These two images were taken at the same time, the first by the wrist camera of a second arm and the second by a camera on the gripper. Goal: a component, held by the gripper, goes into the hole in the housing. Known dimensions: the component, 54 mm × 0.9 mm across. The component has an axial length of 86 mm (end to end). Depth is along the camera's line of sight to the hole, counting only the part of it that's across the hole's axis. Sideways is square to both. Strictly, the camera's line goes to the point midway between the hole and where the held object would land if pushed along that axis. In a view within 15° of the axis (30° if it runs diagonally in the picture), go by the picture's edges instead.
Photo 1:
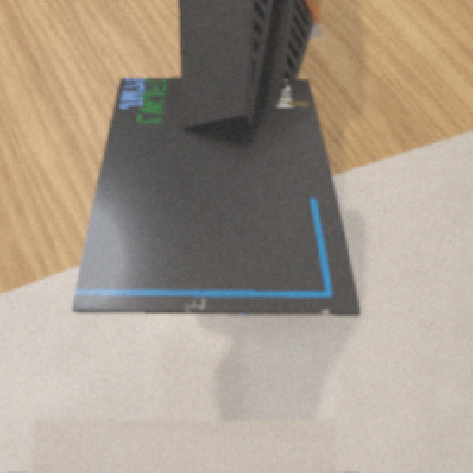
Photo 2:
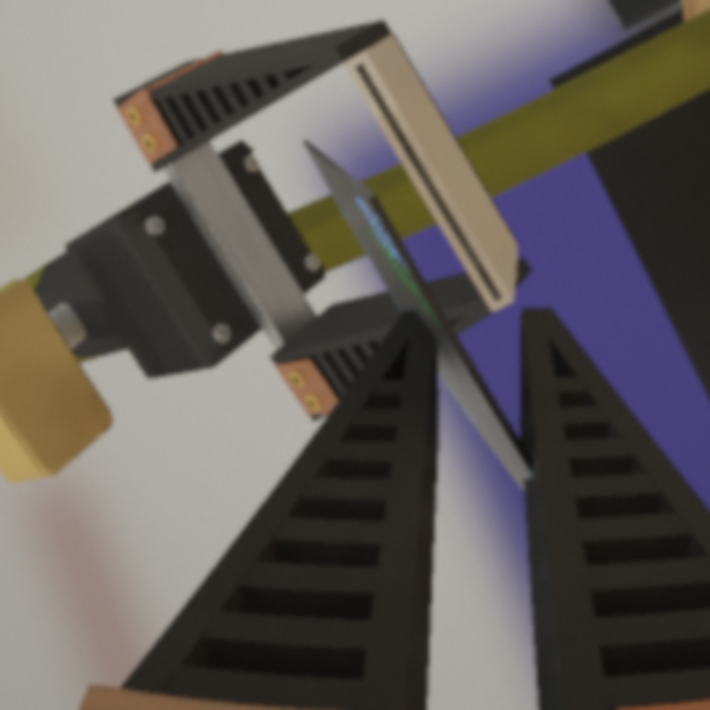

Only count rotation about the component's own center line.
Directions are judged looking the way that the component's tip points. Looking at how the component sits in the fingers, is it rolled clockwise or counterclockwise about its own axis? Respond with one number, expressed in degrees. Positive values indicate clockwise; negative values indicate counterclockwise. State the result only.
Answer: -28
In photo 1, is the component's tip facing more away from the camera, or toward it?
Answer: Toward
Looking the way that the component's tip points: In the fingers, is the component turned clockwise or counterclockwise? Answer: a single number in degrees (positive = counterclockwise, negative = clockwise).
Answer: 28
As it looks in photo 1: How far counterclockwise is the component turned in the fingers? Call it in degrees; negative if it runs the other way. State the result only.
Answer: -28
